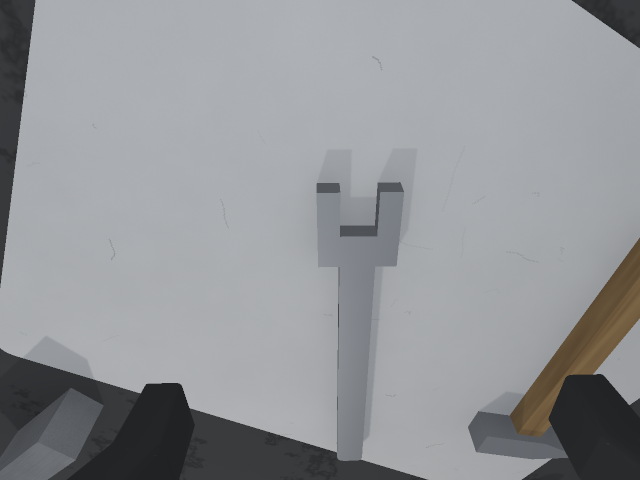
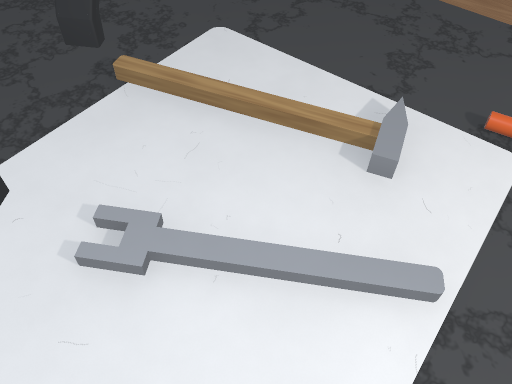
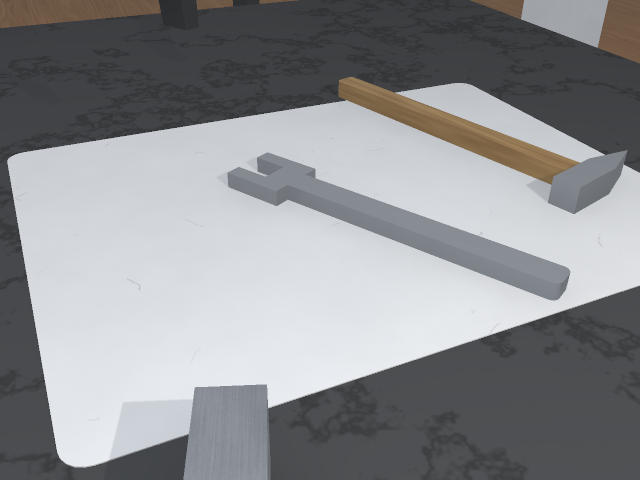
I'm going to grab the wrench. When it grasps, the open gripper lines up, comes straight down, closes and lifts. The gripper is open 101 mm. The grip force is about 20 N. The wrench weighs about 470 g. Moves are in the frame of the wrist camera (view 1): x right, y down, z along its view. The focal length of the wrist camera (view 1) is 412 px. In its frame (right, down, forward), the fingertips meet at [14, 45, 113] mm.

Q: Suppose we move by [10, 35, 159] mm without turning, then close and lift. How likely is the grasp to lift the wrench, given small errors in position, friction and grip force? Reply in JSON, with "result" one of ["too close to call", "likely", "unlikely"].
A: {"result": "likely"}

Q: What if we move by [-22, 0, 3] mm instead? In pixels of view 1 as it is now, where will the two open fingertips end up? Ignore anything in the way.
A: [114, 401] and [471, 394]

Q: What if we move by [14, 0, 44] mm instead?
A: [261, 361] and [526, 355]
